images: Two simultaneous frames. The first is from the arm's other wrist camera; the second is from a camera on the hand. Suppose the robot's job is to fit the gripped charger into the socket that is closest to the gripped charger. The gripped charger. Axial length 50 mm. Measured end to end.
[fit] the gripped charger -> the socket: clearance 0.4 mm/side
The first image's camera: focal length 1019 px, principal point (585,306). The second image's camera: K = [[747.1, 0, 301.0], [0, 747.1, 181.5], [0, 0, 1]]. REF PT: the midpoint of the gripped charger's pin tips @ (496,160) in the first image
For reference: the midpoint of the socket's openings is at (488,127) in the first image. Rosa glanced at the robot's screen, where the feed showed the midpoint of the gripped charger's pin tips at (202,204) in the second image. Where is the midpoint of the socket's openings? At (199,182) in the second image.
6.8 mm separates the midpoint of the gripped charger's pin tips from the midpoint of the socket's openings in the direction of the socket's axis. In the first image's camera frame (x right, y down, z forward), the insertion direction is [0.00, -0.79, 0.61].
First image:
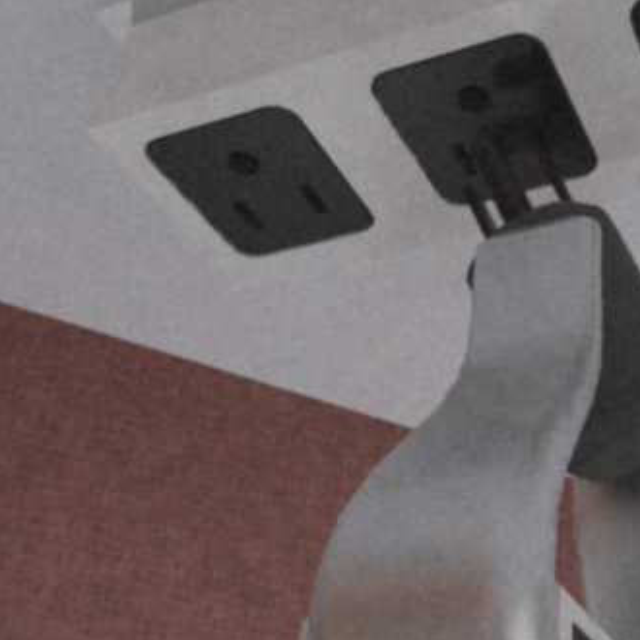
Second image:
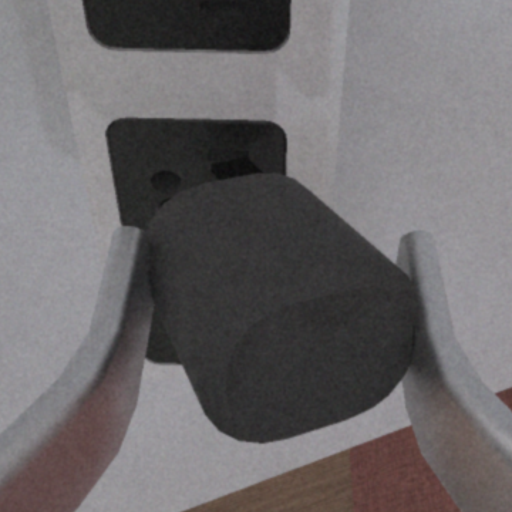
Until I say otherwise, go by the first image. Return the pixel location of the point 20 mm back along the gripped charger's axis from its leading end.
(551,269)

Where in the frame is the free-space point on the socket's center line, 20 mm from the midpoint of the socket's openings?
(480,222)

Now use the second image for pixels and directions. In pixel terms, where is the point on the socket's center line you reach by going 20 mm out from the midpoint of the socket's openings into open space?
(188,267)

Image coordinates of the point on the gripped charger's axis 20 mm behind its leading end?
(239,253)

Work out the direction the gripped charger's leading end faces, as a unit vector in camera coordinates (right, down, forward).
[-0.39, -0.33, 0.86]

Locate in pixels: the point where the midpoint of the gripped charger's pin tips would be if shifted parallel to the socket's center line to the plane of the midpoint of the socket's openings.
(205,177)

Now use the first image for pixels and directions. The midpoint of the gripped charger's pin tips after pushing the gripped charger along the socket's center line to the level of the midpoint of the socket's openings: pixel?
(498,130)

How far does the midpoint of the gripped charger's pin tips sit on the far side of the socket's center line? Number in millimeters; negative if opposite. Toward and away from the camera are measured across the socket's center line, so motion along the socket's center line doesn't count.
0.4

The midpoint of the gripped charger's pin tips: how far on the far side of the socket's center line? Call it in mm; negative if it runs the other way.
0.4

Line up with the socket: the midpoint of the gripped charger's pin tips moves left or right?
left

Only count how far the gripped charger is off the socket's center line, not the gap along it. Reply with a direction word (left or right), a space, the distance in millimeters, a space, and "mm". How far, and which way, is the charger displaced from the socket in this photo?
right 1.6 mm

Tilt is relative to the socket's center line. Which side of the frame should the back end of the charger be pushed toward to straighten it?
Left

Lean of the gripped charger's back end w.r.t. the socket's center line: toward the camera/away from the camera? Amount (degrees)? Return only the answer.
away, 12°

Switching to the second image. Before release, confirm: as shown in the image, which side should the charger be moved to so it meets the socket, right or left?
Left

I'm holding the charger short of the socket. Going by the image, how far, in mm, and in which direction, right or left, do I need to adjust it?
0.9 mm, left

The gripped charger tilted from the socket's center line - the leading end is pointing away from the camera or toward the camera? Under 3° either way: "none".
away

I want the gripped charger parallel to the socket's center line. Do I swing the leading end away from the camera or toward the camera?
toward
